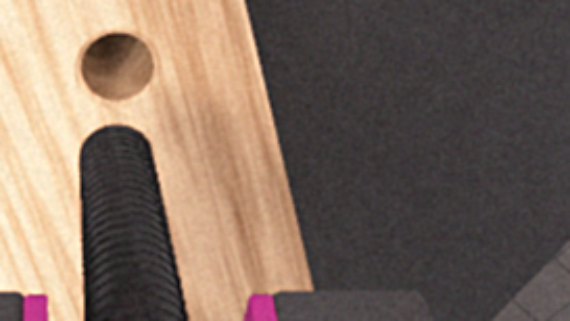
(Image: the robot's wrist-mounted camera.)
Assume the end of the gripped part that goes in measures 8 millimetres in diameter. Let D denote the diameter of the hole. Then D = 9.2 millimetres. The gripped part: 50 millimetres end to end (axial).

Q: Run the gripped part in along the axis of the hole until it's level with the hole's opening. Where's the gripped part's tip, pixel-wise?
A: (106, 80)
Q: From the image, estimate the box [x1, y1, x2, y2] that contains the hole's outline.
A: [81, 34, 154, 103]
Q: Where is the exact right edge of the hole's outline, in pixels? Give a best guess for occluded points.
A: (154, 64)
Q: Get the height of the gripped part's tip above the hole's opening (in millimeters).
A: 21 mm
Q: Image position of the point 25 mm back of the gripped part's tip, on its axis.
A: (132, 297)
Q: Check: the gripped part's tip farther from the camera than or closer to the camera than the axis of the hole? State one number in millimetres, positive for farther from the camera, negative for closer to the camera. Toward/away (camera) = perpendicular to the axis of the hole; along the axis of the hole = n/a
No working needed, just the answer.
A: 1
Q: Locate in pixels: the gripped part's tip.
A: (115, 156)
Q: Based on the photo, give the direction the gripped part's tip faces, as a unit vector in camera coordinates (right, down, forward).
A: [0.00, -0.44, 0.90]
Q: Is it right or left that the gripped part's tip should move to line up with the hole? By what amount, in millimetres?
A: right, 2 mm
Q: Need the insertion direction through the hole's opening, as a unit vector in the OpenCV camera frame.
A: [0.00, -0.44, 0.90]
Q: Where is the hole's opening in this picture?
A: (117, 69)
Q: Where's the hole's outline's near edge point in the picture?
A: (112, 34)
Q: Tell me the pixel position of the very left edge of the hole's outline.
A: (81, 75)
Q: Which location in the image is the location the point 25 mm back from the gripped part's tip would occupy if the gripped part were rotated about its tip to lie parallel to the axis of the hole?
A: (132, 297)
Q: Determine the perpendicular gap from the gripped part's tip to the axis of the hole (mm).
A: 2 mm
